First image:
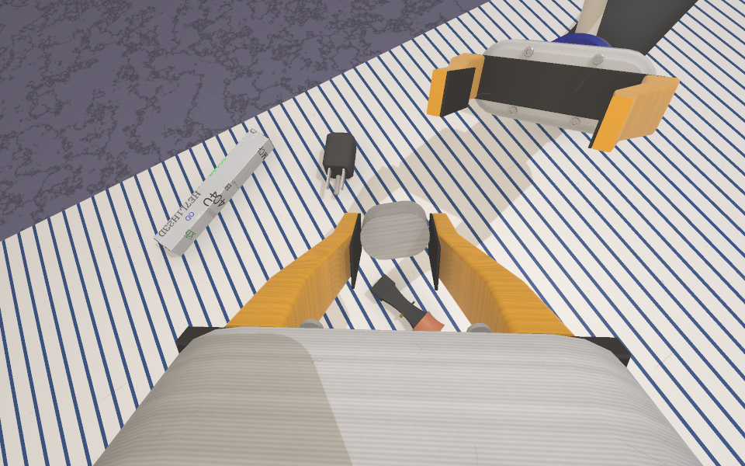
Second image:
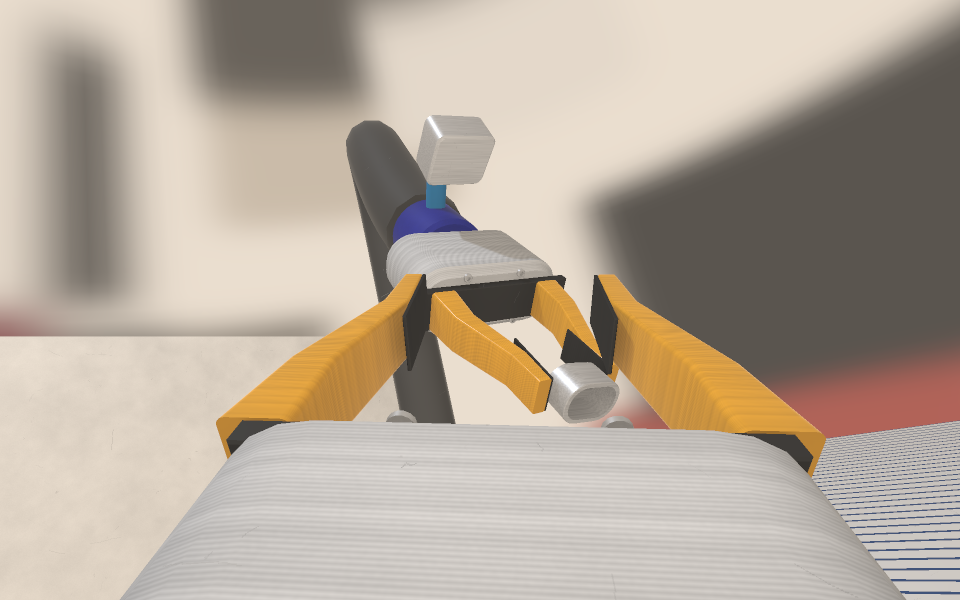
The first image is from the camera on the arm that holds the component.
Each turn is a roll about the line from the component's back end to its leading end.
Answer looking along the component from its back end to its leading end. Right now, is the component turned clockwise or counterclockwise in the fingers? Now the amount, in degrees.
counterclockwise, 10°
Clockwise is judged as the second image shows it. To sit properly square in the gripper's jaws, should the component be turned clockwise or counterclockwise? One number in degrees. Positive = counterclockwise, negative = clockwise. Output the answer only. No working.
10
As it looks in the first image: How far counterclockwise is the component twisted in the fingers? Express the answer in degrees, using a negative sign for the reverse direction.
10
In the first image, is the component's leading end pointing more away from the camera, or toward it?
away
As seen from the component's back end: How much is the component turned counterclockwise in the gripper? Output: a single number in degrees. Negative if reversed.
10
